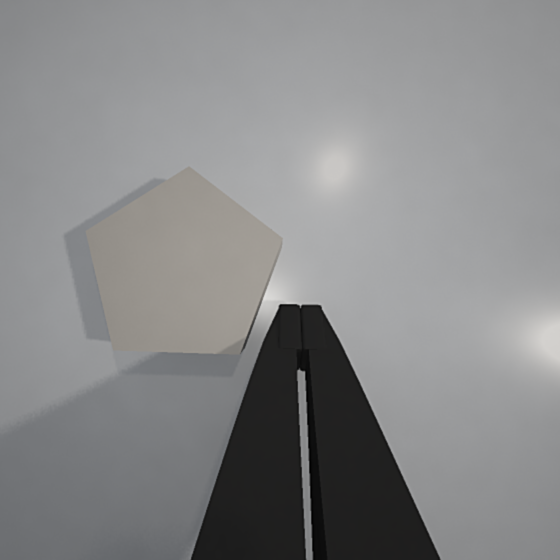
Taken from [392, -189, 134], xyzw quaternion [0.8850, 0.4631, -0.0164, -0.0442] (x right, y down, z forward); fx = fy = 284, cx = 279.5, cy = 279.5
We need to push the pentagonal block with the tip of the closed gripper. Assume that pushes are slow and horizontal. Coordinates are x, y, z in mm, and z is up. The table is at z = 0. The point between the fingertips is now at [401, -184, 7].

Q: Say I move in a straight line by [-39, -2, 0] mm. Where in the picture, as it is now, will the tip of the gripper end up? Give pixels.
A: [246, 248]

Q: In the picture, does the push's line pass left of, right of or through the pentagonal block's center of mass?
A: Right of it

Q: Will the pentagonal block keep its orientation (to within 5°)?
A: No

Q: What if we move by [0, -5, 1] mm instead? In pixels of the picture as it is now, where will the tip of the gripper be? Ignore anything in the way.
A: [290, 322]

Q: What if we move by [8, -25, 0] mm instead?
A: [262, 365]
